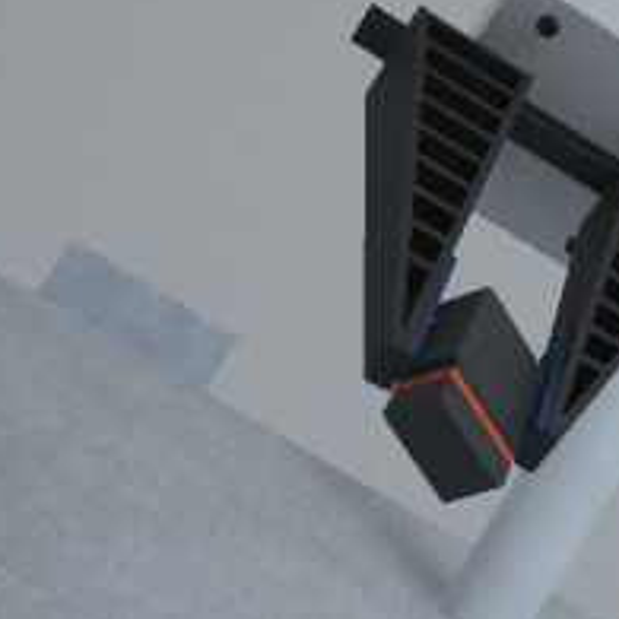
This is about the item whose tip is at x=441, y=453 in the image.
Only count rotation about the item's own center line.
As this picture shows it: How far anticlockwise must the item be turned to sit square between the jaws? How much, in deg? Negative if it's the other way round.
+30

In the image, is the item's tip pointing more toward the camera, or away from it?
toward

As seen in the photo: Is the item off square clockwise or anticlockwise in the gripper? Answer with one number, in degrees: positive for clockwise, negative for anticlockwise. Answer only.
+30

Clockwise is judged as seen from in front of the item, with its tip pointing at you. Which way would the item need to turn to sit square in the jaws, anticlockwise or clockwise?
anticlockwise

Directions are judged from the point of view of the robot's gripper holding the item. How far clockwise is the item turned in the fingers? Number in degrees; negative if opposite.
-30
